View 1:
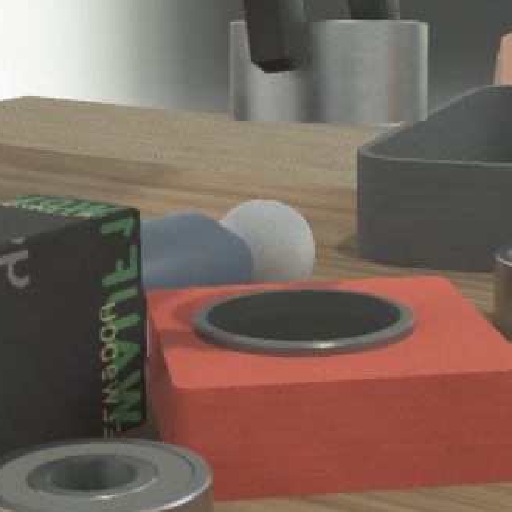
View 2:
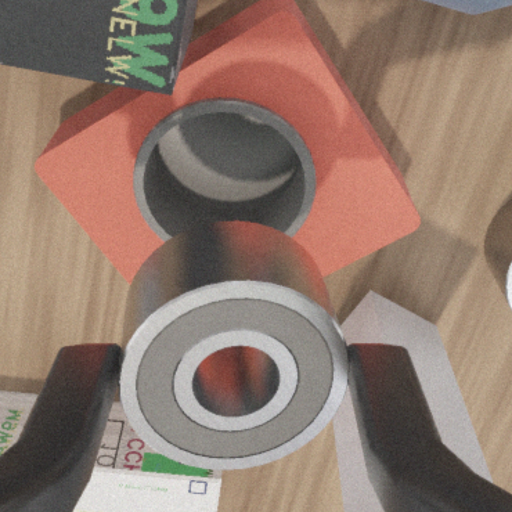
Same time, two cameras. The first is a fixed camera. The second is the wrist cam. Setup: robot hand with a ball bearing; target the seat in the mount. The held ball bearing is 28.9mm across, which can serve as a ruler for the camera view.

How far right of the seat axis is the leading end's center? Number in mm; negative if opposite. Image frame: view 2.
2
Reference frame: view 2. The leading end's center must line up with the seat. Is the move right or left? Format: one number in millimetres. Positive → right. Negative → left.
-2
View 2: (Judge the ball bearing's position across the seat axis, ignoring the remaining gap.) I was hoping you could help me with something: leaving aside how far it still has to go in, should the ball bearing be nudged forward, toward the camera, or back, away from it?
forward
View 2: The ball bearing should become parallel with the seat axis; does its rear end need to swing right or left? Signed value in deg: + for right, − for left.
-7
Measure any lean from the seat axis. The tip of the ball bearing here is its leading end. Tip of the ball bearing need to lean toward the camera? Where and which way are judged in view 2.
Yes
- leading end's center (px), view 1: (328,119)
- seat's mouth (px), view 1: (304,314)
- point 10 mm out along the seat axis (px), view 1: (303,249)
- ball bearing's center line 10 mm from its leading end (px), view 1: (328,50)
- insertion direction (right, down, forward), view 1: [0.01, 0.97, 0.25]
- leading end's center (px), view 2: (227,310)
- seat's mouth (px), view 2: (224,186)
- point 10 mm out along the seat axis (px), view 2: (221,216)
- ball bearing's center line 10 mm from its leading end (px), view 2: (233,358)
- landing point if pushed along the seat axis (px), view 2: (234,204)
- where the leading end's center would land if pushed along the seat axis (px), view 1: (330,313)
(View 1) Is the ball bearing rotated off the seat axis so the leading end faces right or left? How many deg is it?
left, 1°
